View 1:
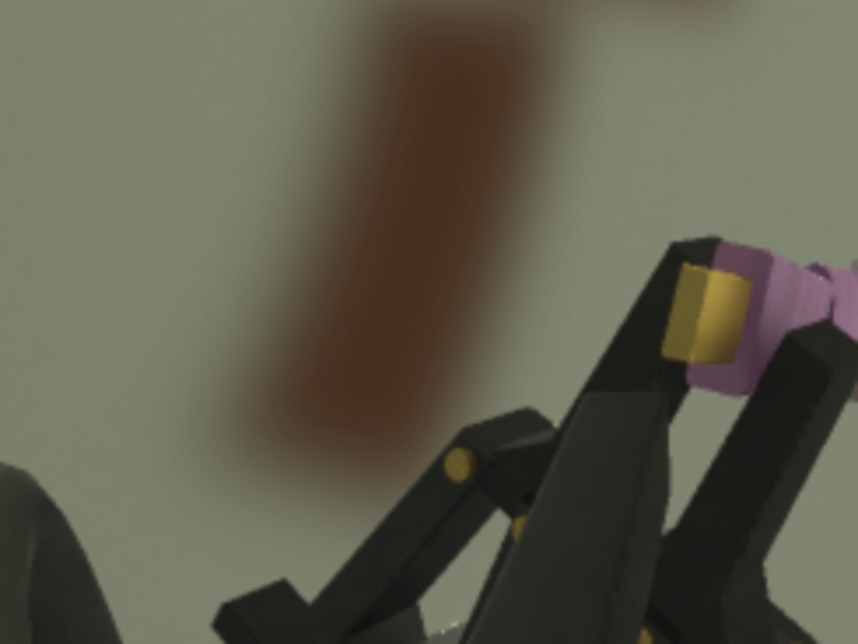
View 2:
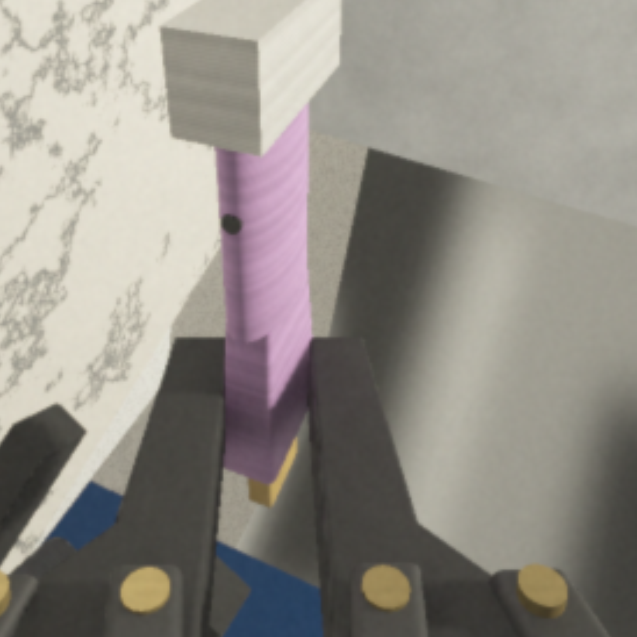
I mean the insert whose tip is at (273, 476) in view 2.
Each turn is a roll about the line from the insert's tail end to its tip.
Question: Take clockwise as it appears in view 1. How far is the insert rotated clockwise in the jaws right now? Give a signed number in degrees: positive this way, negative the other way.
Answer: -23
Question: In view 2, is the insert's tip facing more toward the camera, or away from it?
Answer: away
